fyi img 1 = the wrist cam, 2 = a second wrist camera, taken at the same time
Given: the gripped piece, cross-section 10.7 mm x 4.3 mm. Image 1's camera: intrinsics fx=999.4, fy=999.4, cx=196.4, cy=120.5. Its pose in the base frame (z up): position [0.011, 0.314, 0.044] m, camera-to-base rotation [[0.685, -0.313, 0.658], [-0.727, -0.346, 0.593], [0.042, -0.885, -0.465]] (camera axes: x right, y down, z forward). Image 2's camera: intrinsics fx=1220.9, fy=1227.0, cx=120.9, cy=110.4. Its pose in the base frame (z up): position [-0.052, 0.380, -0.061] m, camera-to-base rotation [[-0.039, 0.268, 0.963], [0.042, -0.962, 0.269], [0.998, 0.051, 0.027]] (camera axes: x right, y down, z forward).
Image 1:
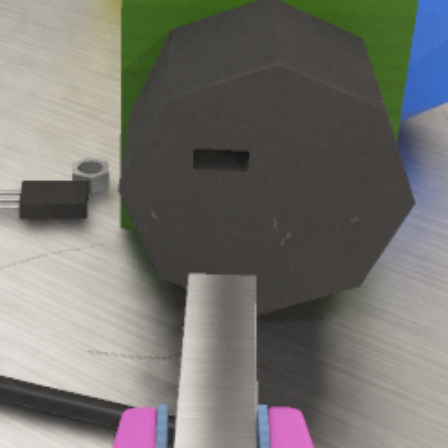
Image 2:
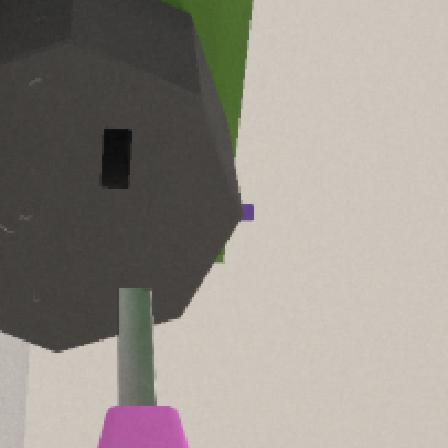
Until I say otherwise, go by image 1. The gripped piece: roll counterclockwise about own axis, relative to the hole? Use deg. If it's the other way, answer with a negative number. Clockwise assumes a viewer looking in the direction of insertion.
+2
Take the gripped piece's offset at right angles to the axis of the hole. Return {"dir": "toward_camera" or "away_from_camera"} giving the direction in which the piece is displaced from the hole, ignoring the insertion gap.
{"dir": "toward_camera"}
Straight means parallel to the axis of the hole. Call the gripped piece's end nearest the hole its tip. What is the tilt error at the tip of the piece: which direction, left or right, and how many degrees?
Right, 2°
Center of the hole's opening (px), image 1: (220, 160)
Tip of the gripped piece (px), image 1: (221, 285)
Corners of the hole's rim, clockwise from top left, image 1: (193, 148), (249, 151), (247, 171), (192, 169)
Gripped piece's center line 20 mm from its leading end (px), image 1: (218, 370)
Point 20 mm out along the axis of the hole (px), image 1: (221, 214)
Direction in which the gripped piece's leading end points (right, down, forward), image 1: [0.05, -0.46, 0.89]
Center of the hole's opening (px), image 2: (116, 158)
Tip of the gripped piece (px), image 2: (134, 323)
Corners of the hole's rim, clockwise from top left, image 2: (103, 127), (132, 129), (128, 188), (100, 187)
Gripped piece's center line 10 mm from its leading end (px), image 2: (135, 370)
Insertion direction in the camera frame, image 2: [0.00, -0.45, 0.89]
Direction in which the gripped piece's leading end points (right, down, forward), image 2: [0.00, -0.42, 0.91]
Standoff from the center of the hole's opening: 44.6 mm
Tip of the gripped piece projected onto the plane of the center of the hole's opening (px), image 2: (131, 158)
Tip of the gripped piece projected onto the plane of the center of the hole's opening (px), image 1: (220, 149)
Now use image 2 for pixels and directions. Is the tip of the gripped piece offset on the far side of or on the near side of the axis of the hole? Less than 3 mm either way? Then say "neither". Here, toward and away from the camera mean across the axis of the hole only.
neither
